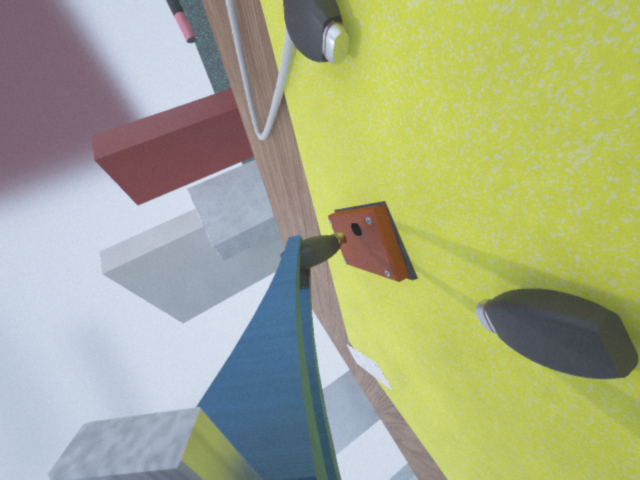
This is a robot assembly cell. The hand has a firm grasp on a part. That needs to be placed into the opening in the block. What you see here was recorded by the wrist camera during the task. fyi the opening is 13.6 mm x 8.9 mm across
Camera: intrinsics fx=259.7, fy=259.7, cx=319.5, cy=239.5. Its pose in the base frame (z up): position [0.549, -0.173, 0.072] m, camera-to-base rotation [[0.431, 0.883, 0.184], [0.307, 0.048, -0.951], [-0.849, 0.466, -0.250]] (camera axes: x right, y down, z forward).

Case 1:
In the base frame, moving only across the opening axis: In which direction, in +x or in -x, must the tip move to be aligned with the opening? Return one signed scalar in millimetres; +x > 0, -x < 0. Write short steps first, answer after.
Move down in the image ≈ -1.0 mm, along [0.98, 0.19, 0.08]
Move away from the camera ≈ 1.8 mm, along [0.19, -0.98, 0.02]
x: -1.0 × 0.98 + 1.8 × 0.19 = -0.6 mm
=> -0.6
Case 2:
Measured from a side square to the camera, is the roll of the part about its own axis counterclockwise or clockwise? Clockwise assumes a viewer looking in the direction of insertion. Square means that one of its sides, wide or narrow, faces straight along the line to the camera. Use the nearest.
clockwise
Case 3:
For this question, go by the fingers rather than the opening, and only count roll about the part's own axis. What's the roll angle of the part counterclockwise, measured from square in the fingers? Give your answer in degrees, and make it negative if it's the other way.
+18
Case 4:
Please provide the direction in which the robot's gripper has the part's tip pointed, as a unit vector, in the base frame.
[0.11, -0.10, -0.99]
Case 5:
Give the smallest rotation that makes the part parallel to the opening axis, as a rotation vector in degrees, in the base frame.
[6, 2, 0]
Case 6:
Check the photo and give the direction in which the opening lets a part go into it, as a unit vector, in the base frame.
[0.08, 0.00, -1.00]
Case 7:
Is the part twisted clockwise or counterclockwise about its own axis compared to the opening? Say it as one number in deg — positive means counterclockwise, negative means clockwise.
-2
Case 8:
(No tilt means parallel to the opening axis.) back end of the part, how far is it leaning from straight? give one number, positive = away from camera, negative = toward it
-6°
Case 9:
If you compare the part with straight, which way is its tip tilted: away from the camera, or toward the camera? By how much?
Away from the camera, 6 degrees
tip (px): (341, 237)
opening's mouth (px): (356, 229)
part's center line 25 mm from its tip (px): (305, 253)
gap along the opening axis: 11.7 mm
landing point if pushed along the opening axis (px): (358, 230)
